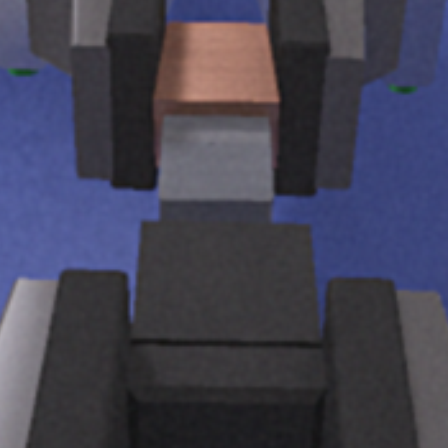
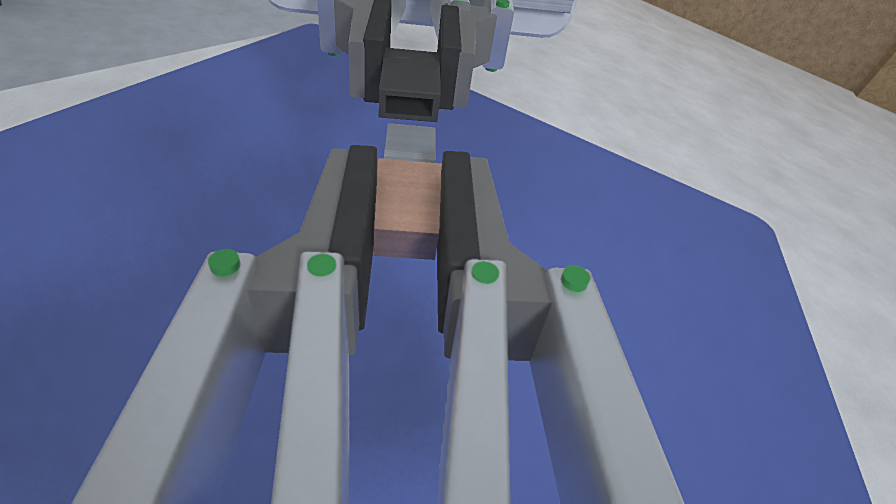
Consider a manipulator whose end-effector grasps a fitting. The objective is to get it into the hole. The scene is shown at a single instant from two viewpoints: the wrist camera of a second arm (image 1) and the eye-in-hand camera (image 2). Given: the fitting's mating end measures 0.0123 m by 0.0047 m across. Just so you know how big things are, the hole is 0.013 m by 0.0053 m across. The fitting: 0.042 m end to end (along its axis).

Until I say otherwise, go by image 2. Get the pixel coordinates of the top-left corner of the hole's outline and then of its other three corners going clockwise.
(385, 95), (433, 99), (431, 116), (385, 112)
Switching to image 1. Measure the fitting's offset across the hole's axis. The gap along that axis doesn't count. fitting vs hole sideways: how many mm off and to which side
1.0 mm, left
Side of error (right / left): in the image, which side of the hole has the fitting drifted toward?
Left
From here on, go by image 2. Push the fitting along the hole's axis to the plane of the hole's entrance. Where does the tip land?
(412, 112)
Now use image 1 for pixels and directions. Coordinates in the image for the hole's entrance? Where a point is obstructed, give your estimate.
(225, 258)
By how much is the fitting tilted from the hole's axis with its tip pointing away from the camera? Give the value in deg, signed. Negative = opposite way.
0
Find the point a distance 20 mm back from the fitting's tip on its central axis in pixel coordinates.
(216, 130)
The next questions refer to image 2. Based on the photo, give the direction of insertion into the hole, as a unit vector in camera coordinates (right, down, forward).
[-0.02, -0.70, 0.72]
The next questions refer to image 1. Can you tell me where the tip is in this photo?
(215, 218)
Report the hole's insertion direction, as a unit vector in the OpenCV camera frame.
[0.03, 0.68, -0.73]
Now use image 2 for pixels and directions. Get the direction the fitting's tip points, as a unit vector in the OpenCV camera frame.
[-0.02, -0.70, 0.72]
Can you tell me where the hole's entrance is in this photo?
(409, 106)
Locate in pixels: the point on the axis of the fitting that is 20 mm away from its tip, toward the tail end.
(408, 178)
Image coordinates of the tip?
(411, 132)
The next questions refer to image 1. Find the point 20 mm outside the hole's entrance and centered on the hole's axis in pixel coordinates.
(224, 161)
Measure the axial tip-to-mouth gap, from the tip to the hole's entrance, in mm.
10.7
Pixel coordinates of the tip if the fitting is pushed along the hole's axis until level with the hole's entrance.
(215, 273)
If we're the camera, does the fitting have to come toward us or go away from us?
toward us
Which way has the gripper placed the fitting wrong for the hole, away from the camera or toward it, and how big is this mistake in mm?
Away from the camera, 1.7 mm.
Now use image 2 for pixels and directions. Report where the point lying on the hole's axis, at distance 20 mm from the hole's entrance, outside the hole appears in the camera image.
(406, 146)
